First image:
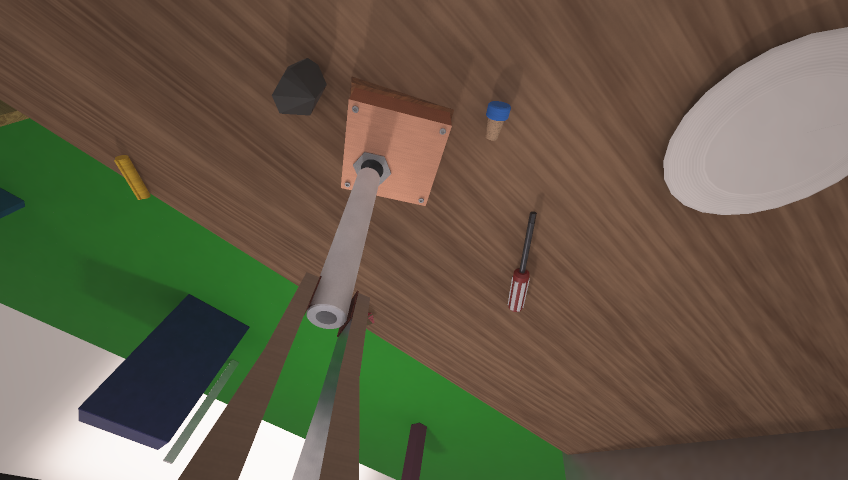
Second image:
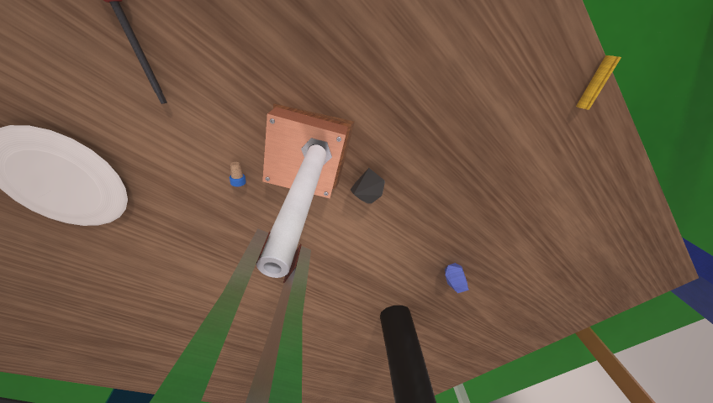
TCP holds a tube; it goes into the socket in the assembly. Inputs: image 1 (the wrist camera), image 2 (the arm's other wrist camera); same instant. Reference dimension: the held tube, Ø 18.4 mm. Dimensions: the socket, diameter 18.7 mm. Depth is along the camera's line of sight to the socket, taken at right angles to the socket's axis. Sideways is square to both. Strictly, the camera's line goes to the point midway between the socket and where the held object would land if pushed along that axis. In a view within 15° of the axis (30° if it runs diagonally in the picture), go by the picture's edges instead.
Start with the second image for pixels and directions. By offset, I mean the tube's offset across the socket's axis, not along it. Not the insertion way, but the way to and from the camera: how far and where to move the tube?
4 mm farther from the camera
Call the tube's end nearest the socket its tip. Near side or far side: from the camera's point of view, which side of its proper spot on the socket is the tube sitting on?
Near side
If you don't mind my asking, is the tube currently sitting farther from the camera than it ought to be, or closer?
closer
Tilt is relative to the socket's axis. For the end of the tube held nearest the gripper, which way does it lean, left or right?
right
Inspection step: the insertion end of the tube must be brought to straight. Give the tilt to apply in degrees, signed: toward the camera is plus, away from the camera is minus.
-3.6°
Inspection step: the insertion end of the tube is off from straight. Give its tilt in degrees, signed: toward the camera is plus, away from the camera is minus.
3.6°
